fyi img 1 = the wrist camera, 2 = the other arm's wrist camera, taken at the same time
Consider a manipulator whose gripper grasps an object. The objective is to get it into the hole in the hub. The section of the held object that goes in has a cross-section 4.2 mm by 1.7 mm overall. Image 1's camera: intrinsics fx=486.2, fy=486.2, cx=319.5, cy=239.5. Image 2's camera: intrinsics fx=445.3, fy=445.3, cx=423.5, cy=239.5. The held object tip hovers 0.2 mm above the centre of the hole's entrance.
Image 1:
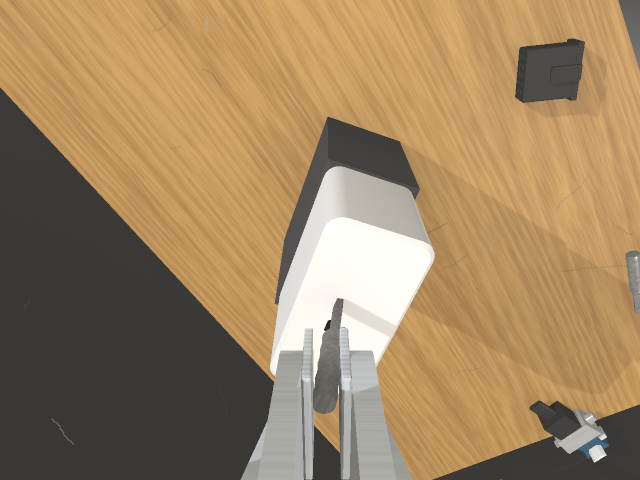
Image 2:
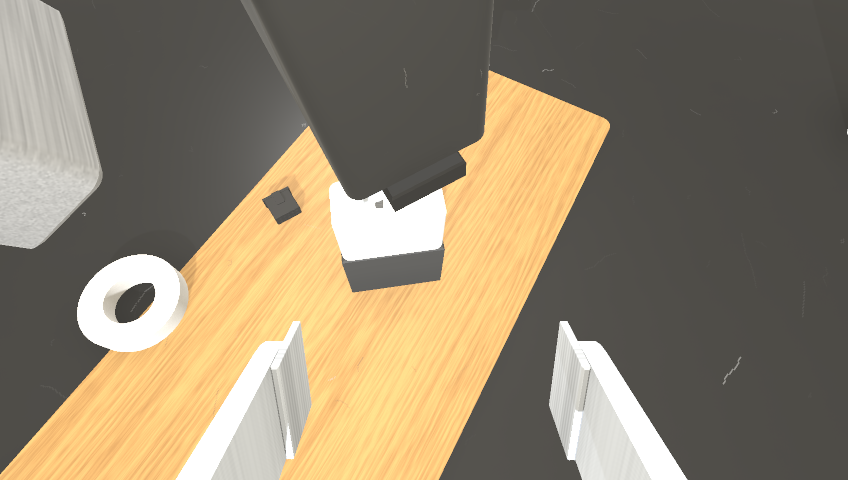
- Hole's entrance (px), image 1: (329, 326)
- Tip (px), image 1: (338, 303)
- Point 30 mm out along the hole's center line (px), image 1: (330, 417)
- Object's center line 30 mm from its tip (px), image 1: (326, 388)
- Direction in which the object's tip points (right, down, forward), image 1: [0.11, -0.46, 0.88]
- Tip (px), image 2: (379, 206)
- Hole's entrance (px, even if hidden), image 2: (395, 204)
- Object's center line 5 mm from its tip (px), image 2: (378, 202)
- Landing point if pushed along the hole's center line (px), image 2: (379, 207)
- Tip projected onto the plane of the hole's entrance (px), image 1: (338, 303)
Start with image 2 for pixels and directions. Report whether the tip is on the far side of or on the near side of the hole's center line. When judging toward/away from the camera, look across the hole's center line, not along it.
Near side
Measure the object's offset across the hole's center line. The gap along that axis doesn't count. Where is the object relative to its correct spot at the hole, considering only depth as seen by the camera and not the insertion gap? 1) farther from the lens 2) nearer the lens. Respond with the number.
2
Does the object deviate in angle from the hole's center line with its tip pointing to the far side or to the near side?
Far side
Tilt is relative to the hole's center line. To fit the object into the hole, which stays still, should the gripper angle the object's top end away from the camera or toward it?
Angle the top end 6 degrees away from the camera.
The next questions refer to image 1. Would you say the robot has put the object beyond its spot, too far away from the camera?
No
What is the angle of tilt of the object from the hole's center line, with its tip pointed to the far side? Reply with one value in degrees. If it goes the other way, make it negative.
2
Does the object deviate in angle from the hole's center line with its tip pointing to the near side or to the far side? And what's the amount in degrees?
Far side, 2 degrees
